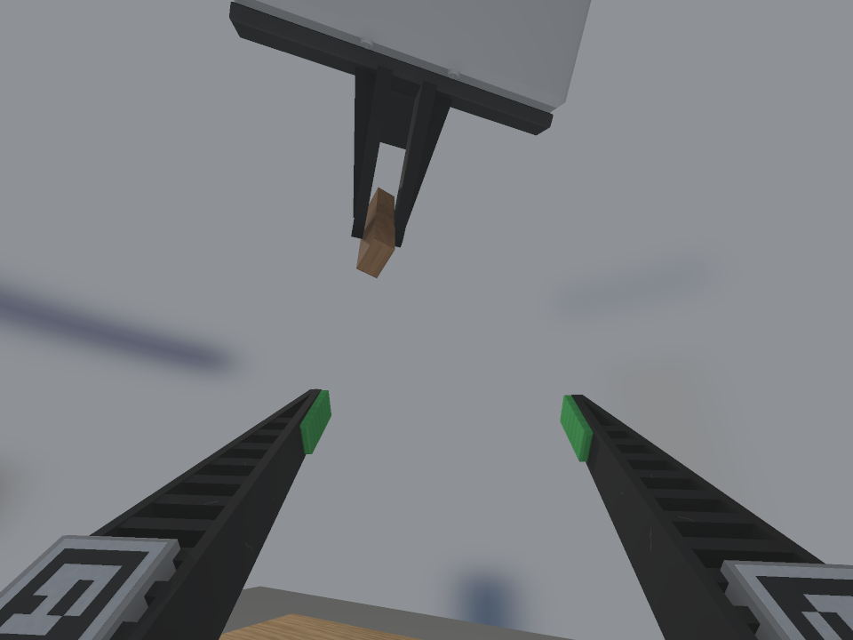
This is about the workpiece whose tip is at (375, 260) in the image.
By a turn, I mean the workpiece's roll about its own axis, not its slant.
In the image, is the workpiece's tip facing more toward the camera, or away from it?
toward
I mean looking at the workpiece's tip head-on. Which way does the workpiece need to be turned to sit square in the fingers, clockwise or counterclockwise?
counterclockwise
